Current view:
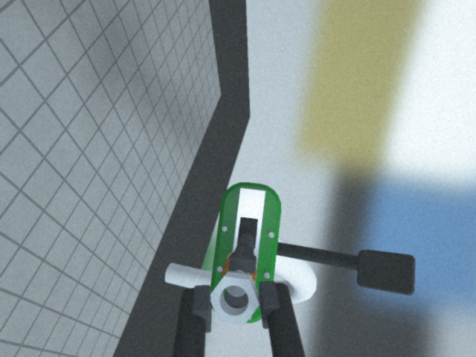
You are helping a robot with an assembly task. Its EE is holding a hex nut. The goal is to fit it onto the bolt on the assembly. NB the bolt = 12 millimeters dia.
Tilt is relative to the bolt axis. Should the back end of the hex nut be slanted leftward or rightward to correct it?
It should be slanted rightward.

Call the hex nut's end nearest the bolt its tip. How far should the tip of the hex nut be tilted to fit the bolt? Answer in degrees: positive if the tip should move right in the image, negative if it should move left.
-5°

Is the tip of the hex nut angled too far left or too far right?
Too far right

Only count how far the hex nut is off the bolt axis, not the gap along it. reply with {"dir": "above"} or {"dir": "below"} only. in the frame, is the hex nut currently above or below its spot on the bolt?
{"dir": "below"}
